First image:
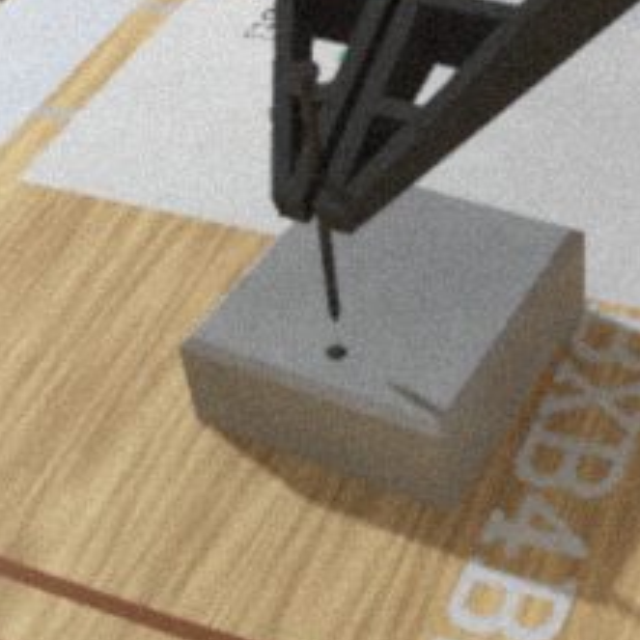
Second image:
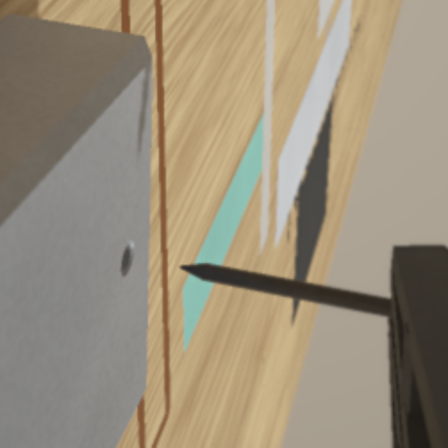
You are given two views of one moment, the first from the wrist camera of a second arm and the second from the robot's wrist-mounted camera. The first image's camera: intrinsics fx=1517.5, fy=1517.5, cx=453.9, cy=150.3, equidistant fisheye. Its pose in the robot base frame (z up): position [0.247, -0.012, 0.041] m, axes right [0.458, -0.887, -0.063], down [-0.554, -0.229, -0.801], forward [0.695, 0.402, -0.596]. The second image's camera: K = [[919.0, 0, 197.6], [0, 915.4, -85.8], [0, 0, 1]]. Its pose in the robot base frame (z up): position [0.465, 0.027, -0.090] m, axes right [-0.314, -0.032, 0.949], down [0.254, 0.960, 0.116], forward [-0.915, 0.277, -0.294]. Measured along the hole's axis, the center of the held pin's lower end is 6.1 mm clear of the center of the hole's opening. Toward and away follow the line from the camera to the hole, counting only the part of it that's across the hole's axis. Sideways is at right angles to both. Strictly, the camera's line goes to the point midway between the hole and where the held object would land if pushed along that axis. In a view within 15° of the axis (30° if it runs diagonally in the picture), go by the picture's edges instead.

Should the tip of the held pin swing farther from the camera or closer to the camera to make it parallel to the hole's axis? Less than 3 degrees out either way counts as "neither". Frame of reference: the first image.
neither
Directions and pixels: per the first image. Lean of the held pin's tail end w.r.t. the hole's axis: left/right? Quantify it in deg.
1.1 degrees right
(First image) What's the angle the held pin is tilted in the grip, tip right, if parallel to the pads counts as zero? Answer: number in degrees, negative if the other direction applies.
0.0
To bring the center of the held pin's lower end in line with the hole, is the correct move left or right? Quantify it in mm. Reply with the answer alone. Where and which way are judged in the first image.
0.5 mm left
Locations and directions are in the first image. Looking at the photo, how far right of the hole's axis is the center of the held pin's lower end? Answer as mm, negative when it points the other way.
0.5
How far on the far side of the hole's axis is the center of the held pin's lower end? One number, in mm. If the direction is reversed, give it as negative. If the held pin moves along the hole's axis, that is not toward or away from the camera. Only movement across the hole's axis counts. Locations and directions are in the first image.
-0.3
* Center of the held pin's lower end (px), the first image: (336, 324)
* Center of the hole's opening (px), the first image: (337, 351)
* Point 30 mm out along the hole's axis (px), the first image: (313, 201)
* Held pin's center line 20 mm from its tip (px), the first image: (323, 226)
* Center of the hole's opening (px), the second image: (127, 258)
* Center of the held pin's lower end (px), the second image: (179, 266)
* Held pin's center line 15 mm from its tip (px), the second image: (317, 293)
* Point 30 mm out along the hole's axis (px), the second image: (404, 325)
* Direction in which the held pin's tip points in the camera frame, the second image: [-0.95, -0.08, 0.29]
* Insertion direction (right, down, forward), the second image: [-0.95, -0.12, 0.29]
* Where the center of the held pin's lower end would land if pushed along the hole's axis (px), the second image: (127, 254)
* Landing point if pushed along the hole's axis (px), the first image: (340, 352)
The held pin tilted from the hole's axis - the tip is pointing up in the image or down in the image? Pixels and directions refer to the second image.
Down
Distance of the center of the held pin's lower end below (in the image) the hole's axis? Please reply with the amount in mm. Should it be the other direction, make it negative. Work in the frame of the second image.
-0.4
